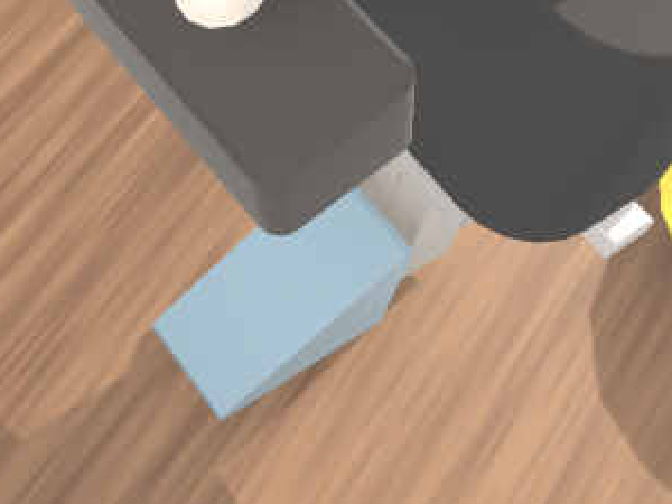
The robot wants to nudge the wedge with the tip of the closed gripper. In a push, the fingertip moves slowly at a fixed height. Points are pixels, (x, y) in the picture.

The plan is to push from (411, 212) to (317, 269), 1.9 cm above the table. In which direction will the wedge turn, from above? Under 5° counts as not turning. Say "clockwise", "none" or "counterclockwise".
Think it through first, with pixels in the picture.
In the picture, it goes mostly left.
The center of mass is at (296, 288). Projected to the push's height, it's at (299, 280).
The push's line passes through the center of mass.
Pushing left, through the center of mass, slides it with almost no turn.
Answer: none
